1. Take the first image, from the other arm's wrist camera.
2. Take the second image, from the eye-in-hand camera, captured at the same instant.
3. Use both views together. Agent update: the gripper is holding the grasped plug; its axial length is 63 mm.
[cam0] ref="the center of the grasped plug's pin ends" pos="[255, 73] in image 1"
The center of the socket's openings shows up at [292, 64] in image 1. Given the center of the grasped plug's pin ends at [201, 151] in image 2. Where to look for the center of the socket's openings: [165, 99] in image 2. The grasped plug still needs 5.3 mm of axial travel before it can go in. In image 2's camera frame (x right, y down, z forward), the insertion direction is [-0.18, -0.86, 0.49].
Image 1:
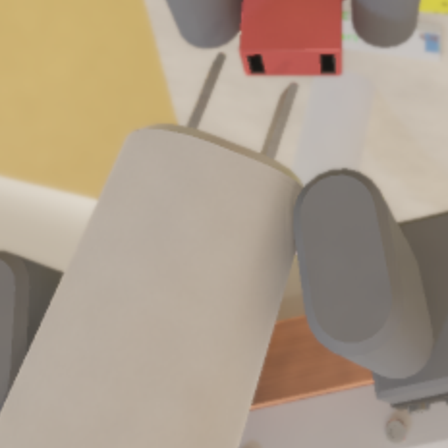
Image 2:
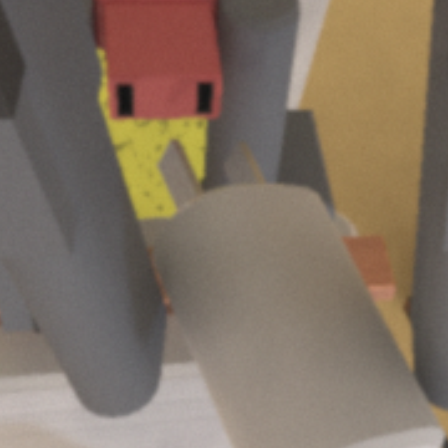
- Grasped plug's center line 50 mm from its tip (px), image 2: [323, 408]
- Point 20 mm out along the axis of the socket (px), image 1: [287, 174]
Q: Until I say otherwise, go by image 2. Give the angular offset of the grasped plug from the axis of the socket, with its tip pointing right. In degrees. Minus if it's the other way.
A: -15
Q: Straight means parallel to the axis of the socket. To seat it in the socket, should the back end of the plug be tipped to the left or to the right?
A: left
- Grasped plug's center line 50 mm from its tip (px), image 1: [130, 409]
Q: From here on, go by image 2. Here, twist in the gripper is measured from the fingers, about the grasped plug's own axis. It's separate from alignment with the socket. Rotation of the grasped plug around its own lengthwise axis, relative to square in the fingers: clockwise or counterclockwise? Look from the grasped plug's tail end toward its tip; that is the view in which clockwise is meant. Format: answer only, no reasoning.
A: Clockwise
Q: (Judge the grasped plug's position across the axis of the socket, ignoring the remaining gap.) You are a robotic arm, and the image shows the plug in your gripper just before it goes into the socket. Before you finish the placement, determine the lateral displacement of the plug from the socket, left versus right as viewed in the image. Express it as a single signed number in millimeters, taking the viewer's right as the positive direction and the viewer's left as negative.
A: +5 mm
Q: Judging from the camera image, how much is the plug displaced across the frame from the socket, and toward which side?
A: 5 mm toward the right
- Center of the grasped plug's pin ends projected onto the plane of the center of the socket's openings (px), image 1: [257, 45]
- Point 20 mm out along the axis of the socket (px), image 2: [176, 197]
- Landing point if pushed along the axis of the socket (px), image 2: [197, 127]
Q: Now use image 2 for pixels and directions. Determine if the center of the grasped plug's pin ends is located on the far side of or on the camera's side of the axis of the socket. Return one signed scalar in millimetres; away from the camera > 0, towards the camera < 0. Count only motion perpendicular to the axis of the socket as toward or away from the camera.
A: 7
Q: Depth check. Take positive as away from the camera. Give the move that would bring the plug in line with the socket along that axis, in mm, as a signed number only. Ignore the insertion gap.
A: -7
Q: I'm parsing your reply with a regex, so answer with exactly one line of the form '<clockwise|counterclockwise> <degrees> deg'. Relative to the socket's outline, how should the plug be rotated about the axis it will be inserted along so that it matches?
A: counterclockwise 22 deg
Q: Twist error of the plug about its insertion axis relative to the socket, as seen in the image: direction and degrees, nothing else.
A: clockwise 22°
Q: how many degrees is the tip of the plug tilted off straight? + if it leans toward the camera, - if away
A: +3°
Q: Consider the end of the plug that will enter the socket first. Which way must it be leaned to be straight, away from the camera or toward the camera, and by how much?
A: Away from the camera, 3°
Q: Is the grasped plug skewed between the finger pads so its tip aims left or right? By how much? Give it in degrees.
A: Left, 24°
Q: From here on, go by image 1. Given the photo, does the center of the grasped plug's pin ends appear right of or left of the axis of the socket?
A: Left
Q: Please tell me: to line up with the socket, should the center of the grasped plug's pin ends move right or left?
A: Right
